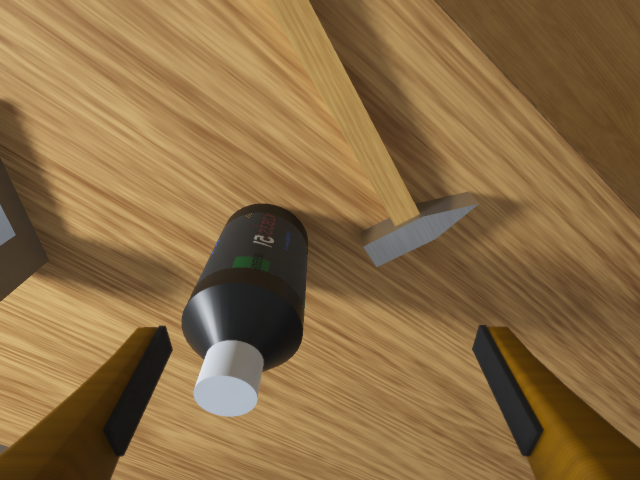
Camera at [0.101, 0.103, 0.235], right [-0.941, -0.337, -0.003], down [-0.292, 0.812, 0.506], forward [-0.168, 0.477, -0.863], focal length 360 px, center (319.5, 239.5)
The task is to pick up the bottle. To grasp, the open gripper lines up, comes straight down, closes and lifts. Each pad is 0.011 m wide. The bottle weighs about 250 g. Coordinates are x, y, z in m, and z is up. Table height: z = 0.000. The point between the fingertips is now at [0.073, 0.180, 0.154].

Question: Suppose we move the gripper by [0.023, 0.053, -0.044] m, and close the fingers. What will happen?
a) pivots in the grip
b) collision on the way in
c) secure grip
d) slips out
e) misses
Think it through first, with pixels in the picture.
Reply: Open fingertips: [139, 333] and [338, 332]
Their height above the table: 0.109 m
Way in: clear.
The fingers overlap it by 0.024 m from their tips.
They meet a corner or a slope.
That's too steep for friction to hold.
Answer: d

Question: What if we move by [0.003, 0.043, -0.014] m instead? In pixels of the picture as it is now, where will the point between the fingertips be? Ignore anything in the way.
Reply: [278, 381]

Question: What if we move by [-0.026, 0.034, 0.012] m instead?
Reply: [361, 448]

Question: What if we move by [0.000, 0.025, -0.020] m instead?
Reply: [301, 343]

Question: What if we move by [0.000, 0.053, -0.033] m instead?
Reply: [282, 362]
